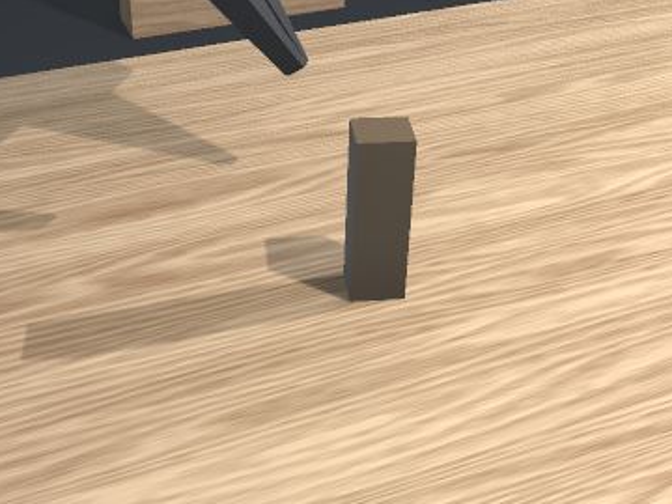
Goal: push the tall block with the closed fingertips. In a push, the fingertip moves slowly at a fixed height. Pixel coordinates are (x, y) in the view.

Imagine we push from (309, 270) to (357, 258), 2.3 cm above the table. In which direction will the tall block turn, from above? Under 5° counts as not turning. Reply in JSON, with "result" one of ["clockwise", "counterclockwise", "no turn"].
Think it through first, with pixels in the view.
In the view, it goes mostly right.
The center of mass is at (378, 211). Projected to the push's height, it's at (375, 255).
The push's line passes through the center of mass.
Pushing right, through the center of mass, slides it with almost no turn.
Answer: {"result": "no turn"}
